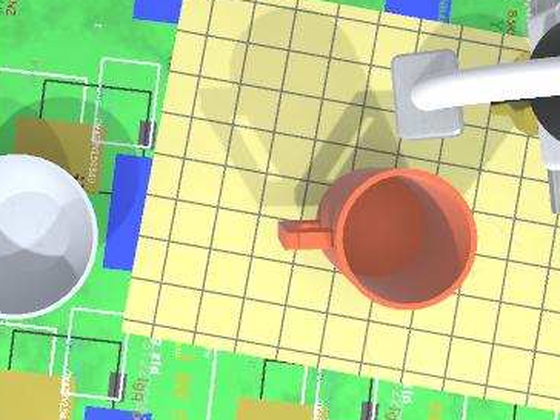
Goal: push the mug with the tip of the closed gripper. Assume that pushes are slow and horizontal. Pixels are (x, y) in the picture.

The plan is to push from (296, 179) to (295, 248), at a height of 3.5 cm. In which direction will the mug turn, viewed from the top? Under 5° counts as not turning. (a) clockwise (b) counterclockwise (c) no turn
b
